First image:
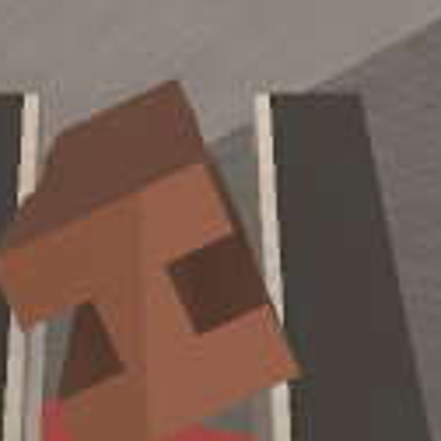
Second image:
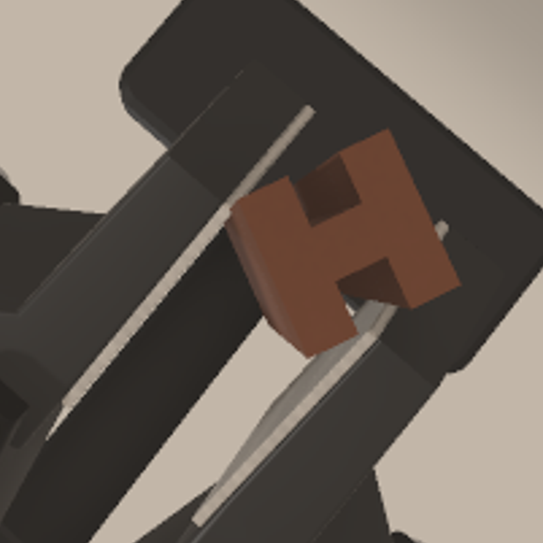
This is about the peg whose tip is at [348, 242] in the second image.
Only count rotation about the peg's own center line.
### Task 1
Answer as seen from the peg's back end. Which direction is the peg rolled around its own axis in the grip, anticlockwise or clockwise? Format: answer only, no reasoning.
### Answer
anticlockwise
